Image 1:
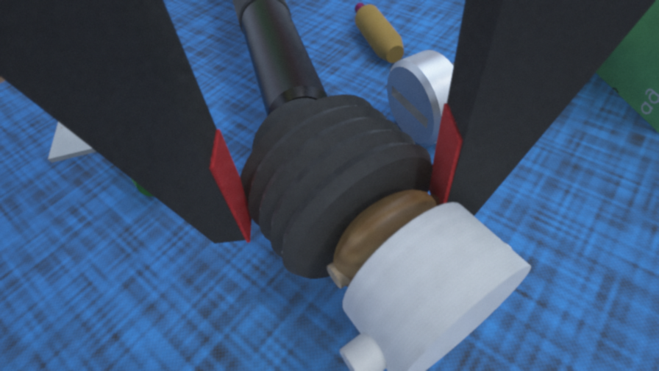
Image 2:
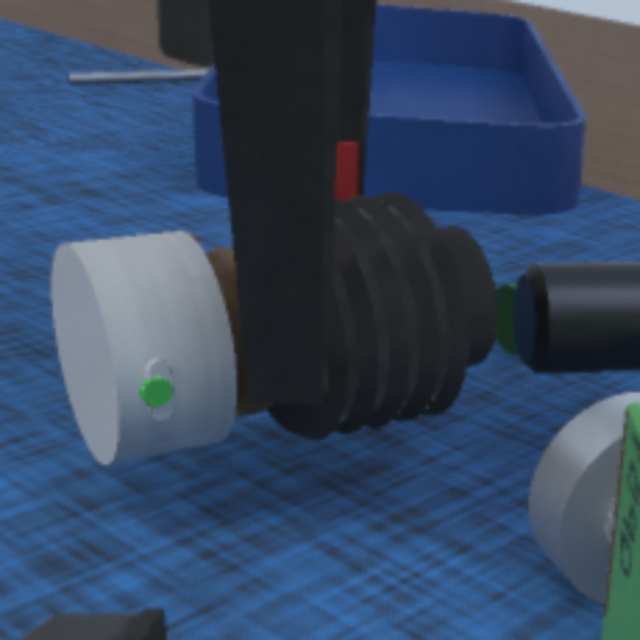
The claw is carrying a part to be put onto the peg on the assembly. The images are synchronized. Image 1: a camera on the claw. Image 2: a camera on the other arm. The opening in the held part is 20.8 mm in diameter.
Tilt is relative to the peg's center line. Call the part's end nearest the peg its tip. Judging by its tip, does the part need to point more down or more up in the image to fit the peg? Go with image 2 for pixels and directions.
down
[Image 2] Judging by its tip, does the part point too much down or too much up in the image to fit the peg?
up
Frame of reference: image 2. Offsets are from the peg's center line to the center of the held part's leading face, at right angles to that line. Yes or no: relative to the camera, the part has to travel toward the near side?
Yes
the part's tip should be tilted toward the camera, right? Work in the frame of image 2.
yes
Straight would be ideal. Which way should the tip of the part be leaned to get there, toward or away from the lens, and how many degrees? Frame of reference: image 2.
Toward the lens, 17°
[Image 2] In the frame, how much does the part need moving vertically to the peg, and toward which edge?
4 mm, toward the bottom edge
